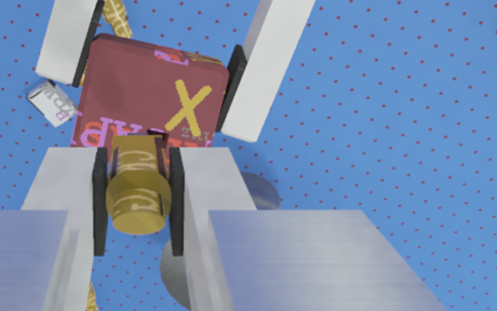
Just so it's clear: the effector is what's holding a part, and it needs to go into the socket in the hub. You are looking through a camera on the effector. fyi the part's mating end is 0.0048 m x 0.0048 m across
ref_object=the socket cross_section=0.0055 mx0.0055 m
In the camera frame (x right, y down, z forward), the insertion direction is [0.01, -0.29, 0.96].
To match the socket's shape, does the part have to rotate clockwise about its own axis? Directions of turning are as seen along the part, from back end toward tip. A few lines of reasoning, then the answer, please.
Across its tip, its midline runs from (127, 142) to (147, 142)
Matched to the socket, that would run from (127, 140) to (147, 144)
So it's rolled about 13° counterclockwise
So: Yes
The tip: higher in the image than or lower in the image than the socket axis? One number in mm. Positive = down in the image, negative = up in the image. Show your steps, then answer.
Tip at (137, 142), socket at (155, 142)
Gap along the axis ≈ 7.4 mm
Pushed straight in, it lands at (137, 135)
Its miss has a component of 6.7 px up in the image
Scale that way ≈ 4.03 px/mm
Offset = 6.7 / 4.03 = 1.7 mm
So: -1.7
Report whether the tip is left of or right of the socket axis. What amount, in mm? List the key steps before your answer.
Tip at (137, 142), socket at (155, 142)
Gap along the axis ≈ 7.4 mm
Pushed straight in, it lands at (137, 135)
Its miss has a component of 18.3 px left
Scale that way ≈ 4.13 px/mm
Offset = 18.3 / 4.13 = 4.4 mm
So: 4.4 mm left
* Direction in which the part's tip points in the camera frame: [0.01, -0.29, 0.96]
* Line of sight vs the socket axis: 13°
